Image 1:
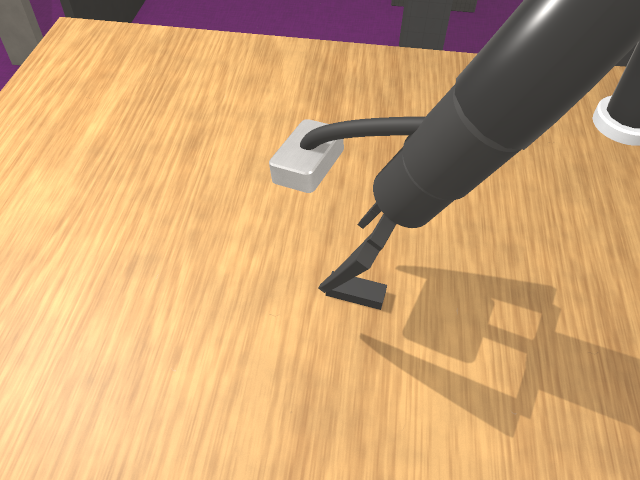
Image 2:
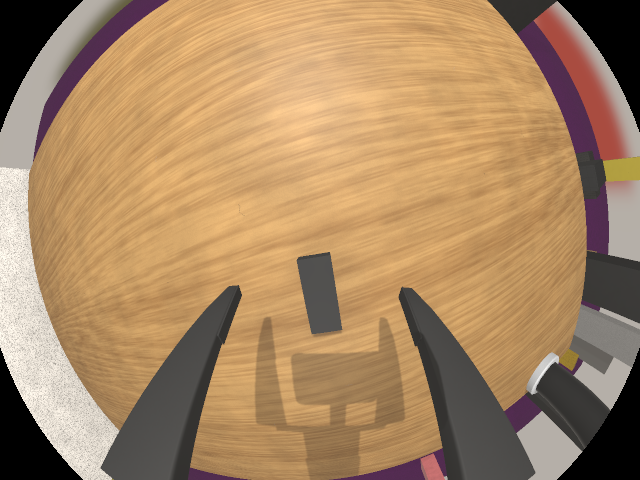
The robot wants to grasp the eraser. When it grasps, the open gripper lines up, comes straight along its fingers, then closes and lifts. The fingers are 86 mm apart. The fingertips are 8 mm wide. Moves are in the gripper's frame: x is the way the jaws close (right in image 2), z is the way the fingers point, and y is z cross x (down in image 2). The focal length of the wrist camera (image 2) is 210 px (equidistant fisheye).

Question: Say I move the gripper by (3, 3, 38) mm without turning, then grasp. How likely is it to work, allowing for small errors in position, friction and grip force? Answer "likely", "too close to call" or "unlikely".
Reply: unlikely

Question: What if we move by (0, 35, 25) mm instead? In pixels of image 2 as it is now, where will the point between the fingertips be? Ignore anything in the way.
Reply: (320, 302)

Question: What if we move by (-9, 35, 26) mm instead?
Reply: (307, 302)

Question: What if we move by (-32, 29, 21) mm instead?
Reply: (273, 299)

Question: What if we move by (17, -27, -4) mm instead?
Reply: (359, 254)
